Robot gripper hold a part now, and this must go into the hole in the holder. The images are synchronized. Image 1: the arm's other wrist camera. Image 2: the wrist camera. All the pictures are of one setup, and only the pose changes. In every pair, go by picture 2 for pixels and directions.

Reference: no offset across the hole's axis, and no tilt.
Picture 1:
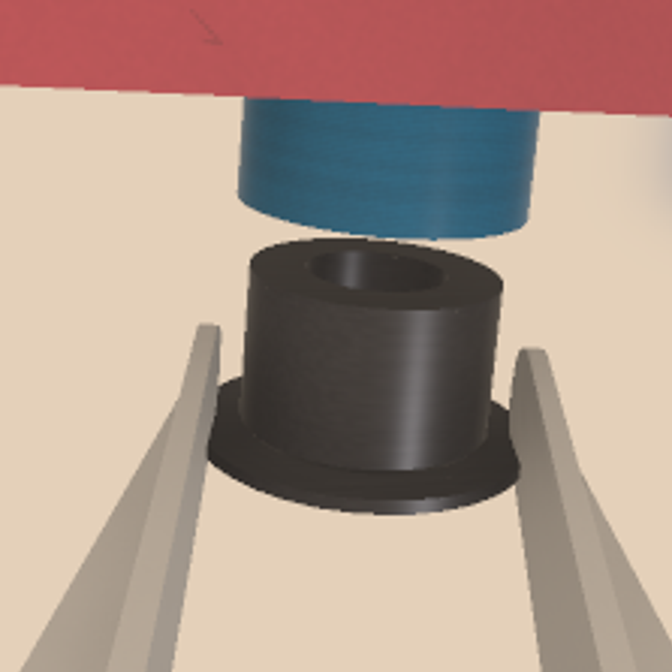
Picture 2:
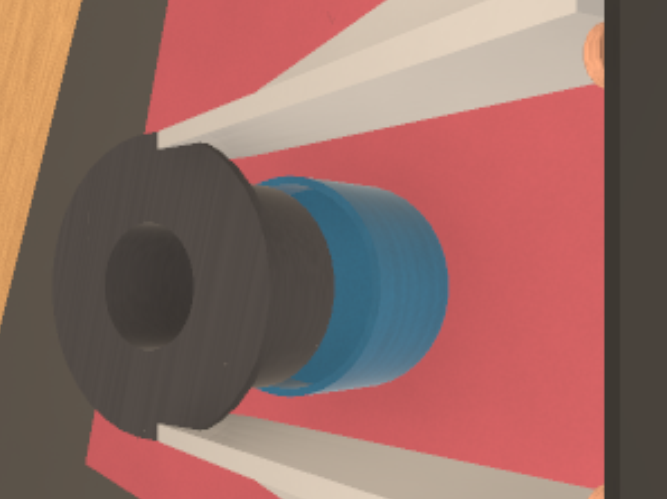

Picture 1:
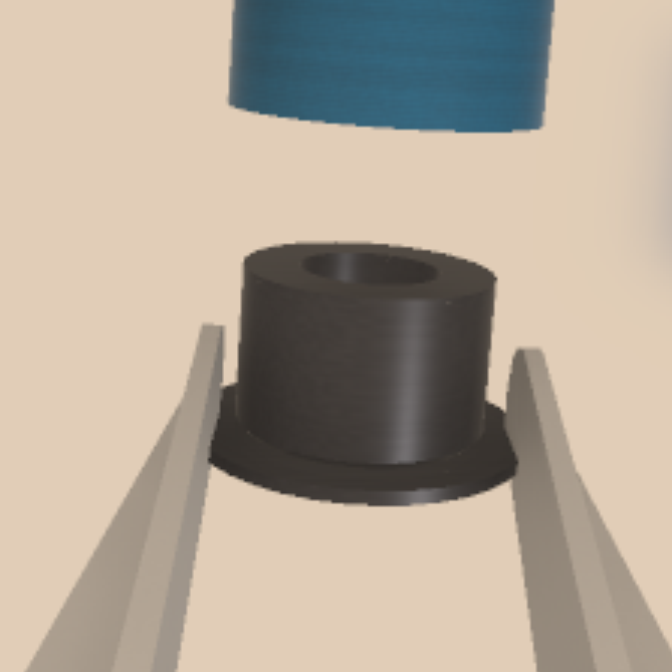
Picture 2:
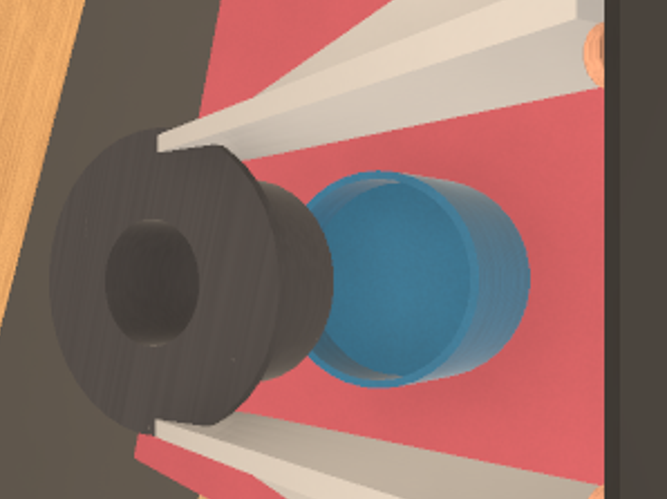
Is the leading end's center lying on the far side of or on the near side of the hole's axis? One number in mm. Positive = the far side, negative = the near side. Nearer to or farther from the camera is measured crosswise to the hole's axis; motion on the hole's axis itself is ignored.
+12.1
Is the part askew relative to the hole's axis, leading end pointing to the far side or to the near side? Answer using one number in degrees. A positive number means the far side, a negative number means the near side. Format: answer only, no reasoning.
0
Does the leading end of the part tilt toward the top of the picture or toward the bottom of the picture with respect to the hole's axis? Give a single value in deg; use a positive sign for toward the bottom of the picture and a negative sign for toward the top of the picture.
0
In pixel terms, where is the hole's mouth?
[370, 279]
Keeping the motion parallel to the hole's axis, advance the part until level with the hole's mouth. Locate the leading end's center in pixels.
[315, 280]
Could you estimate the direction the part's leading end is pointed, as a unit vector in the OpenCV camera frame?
[0.71, -0.01, 0.70]
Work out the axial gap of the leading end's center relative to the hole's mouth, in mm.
23.9
